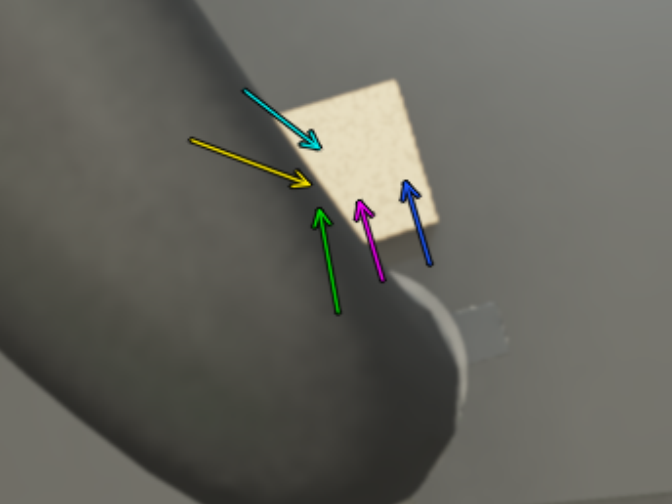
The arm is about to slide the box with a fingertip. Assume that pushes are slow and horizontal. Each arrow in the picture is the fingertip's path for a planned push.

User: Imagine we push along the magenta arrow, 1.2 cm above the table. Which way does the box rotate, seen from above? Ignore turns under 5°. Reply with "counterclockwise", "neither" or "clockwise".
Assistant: neither
